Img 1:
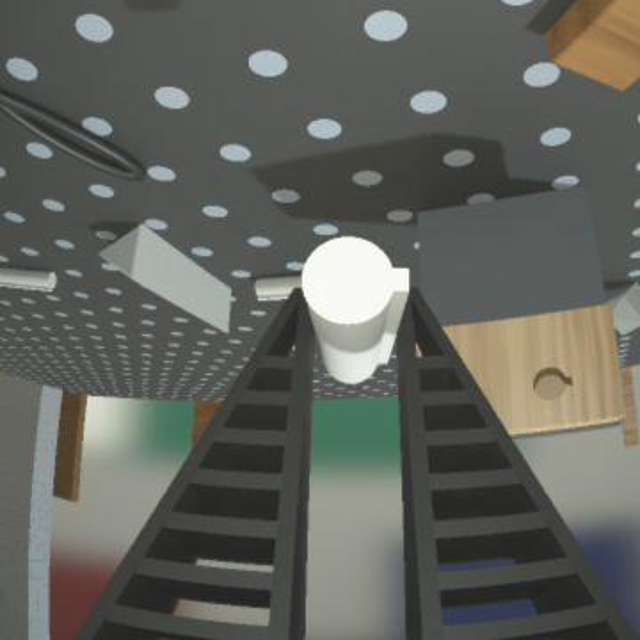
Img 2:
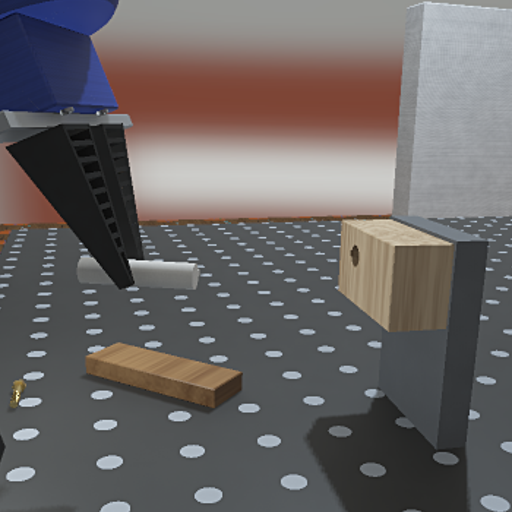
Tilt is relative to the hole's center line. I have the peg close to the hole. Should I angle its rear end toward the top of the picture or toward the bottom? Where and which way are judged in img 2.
Bottom
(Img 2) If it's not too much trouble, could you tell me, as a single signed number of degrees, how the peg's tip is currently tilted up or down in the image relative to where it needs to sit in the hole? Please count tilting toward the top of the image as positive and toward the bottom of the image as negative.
-4.8°
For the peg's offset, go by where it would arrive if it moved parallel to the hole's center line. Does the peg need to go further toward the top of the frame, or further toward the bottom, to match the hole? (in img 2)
Further toward the top
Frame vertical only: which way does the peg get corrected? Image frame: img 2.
Toward the top
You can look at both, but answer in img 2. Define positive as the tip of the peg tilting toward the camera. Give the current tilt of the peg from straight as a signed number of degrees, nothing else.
18.9
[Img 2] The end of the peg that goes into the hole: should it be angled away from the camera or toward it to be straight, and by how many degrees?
Away from the camera, 18.9°
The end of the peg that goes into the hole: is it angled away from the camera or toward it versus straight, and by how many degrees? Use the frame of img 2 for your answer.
Toward the camera, 18.9°
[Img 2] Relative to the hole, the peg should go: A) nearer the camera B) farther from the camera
B
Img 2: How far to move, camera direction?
37.4 mm away from the camera.
